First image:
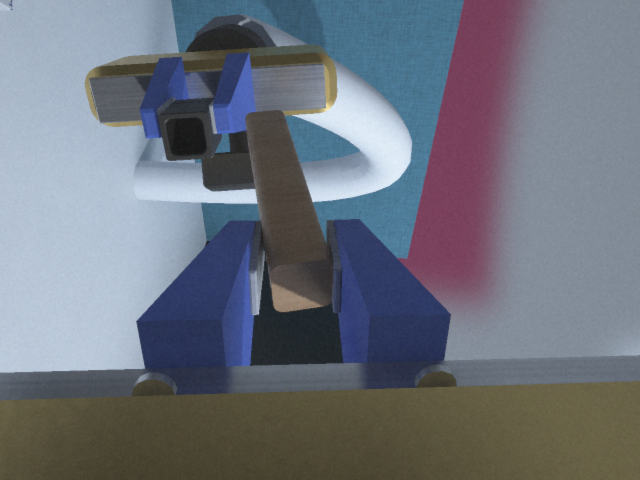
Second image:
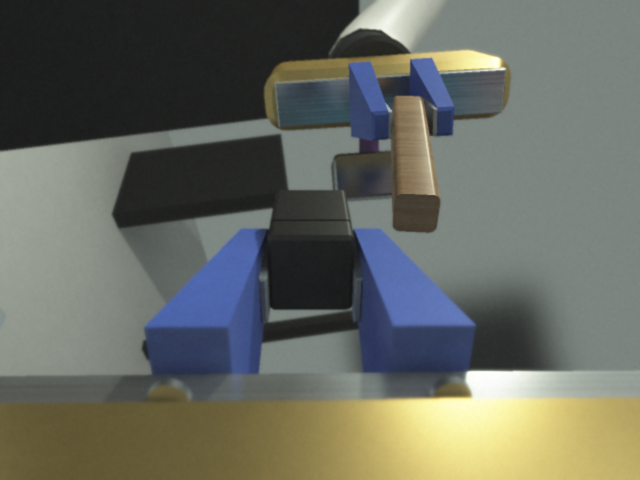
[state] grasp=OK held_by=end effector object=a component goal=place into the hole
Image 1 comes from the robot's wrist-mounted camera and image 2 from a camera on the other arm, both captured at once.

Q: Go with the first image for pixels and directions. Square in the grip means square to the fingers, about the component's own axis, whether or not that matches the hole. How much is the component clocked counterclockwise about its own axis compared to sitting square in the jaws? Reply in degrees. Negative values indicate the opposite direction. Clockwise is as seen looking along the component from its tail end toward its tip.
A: 2

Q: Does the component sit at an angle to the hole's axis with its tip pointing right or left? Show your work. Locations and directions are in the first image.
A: Tip at (266, 129)
50 mm back along its center line: (285, 211)
If it were straight, that would be at (256, 178)
The difference has a component of 26.6 px right
At about 4.04 px/mm, that's 26.6 / 4.04 = 6.6 mm
Its tail end leans asin(6.6 / 50) = 8° that way, so its tip points left
Answer: left

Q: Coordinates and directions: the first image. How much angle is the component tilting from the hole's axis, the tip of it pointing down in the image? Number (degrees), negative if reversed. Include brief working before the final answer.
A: Tip at (266, 129)
50 mm back along its center line: (285, 211)
If it were straight, that would be at (256, 178)
The difference has a component of 34.7 px down in the image
At about 3.79 px/mm, that's 34.7 / 3.79 = 9.2 mm
Its tail end leans asin(9.2 / 50) = 11° that way, so its tip points up in the image
Answer: -11

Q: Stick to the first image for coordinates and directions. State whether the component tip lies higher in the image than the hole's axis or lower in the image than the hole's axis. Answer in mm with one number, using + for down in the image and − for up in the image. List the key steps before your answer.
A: Tip at (266, 129), hole at (185, 136)
Gap along the axis ≈ 17.2 mm
Pushed straight in, it lands at (268, 118)
Its miss has a component of 17.3 px up in the image
Scale that way ≈ 2.76 px/mm
Offset = 17.3 / 2.76 = 6.3 mm
Answer: -6.3
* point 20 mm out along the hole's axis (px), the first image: (174, 152)
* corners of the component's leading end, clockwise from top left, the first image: (244, 112), (284, 109), (286, 145), (248, 149)
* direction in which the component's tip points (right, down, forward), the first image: [-0.18, -0.59, 0.78]
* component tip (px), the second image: (416, 213)
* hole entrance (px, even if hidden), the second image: (310, 222)
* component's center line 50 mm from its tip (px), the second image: (409, 141)
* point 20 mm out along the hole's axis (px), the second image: (310, 195)
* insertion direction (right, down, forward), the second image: [0.02, 0.43, -0.90]
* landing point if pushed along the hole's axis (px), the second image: (428, 238)

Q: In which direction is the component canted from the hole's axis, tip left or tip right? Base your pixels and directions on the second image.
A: left
